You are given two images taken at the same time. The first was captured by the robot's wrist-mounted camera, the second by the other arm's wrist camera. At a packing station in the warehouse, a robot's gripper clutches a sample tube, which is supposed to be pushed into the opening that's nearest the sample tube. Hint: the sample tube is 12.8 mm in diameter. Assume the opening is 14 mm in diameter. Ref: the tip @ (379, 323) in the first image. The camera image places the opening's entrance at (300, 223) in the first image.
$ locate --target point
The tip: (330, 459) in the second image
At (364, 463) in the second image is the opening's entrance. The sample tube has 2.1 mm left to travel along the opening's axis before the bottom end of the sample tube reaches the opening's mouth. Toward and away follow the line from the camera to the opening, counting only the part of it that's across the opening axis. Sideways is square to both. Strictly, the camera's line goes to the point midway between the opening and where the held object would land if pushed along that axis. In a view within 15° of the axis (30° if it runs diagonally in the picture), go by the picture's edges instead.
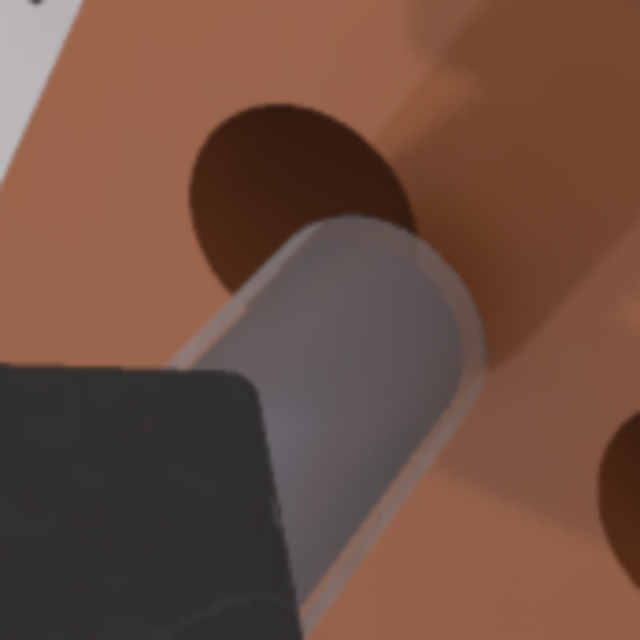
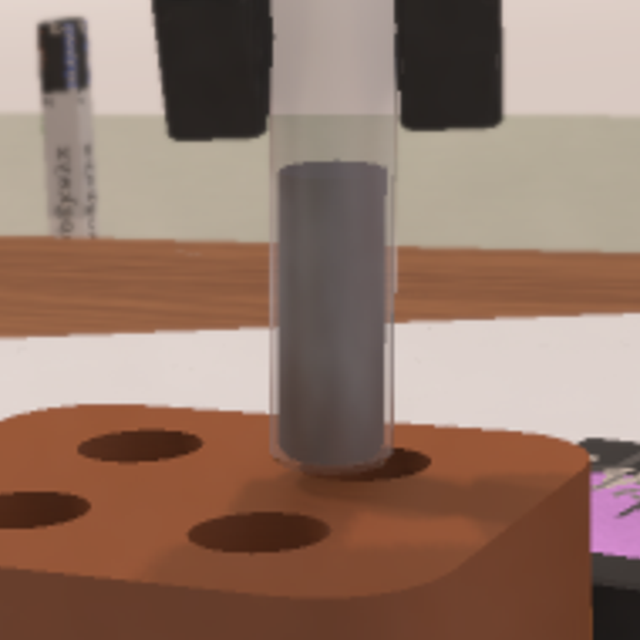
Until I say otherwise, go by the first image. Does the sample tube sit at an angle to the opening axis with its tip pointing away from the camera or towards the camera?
Away
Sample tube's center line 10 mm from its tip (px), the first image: (308, 406)
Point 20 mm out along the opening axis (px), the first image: (136, 395)
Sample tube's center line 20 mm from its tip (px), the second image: (331, 270)
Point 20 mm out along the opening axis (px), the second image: (358, 278)
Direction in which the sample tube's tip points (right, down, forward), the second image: [0.04, 0.96, 0.27]
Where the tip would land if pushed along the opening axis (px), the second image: (331, 478)
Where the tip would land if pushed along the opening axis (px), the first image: (393, 305)
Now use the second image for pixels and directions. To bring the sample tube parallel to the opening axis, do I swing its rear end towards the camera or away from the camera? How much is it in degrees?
1° away
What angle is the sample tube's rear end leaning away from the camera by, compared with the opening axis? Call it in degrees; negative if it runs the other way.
-1
